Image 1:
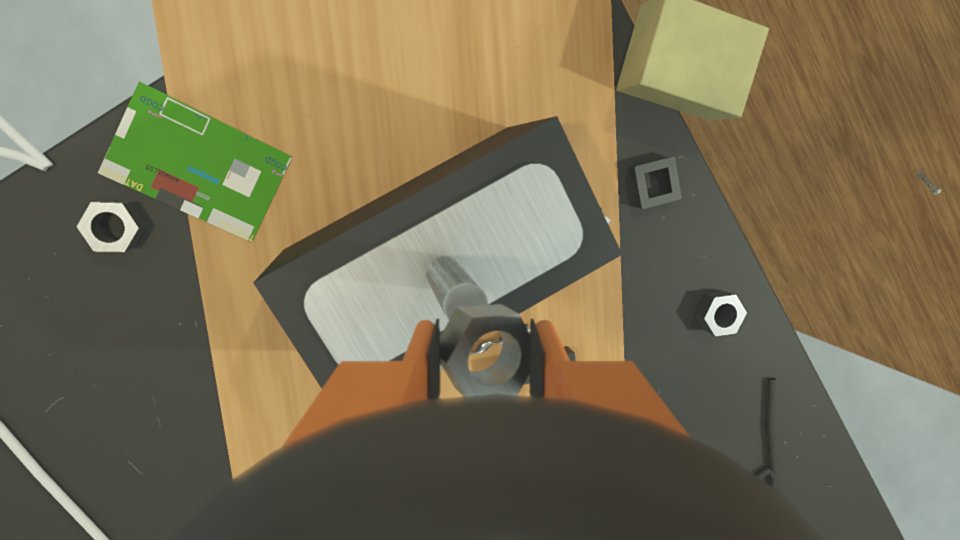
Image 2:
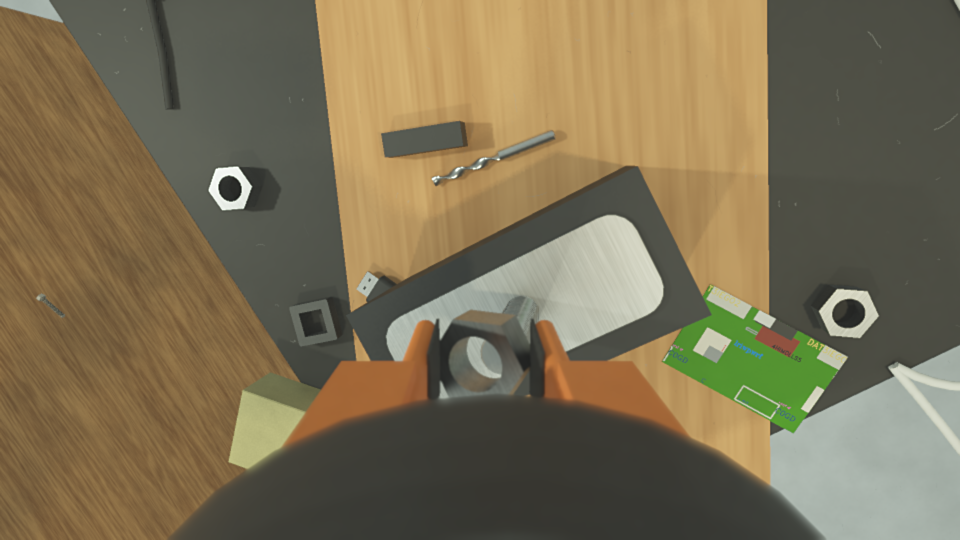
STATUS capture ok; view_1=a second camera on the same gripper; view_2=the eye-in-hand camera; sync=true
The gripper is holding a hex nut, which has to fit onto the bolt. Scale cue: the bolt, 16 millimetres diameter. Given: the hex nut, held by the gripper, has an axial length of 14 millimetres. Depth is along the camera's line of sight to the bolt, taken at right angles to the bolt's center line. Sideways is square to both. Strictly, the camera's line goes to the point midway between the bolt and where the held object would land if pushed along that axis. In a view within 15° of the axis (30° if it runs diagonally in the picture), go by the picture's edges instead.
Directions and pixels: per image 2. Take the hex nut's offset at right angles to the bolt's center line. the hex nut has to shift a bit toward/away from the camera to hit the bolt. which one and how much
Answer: away, 6.7 mm

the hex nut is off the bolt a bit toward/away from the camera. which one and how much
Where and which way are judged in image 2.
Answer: toward, 6.7 mm

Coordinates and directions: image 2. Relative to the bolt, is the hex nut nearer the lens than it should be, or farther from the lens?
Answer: Nearer

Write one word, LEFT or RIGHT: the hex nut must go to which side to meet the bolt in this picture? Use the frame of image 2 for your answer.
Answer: RIGHT

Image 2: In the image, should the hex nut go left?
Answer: No

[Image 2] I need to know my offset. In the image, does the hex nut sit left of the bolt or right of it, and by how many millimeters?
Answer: Left of it, 3.4 mm

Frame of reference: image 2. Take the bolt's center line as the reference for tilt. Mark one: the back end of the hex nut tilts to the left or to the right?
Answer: left

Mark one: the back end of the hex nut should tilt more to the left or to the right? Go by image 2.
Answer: right
